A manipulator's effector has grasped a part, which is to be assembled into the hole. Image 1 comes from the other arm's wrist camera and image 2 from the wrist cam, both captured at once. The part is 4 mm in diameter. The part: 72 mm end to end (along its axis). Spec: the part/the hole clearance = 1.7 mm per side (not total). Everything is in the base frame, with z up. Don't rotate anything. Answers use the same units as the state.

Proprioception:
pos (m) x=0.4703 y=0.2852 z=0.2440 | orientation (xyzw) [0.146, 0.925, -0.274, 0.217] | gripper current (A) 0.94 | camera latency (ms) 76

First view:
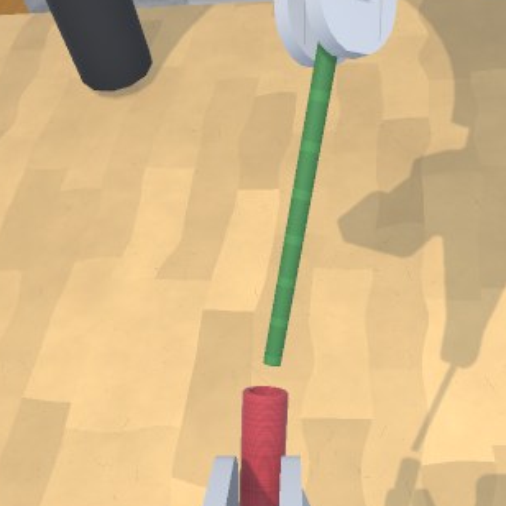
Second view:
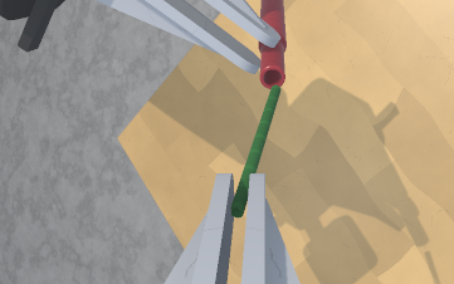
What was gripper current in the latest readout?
0.94 A
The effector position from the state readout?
x=0.4703 y=0.2852 z=0.2440
